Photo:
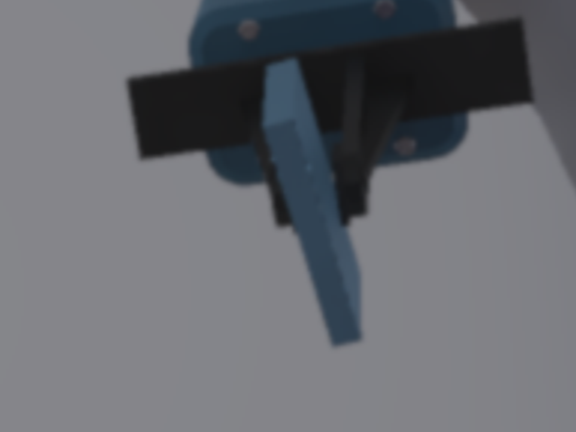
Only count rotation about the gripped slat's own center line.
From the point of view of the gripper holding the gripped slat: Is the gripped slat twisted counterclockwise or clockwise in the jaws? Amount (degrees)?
clockwise, 7.0°
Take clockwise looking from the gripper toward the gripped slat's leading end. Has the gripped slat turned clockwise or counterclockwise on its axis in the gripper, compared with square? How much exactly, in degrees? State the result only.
clockwise, 7.0°
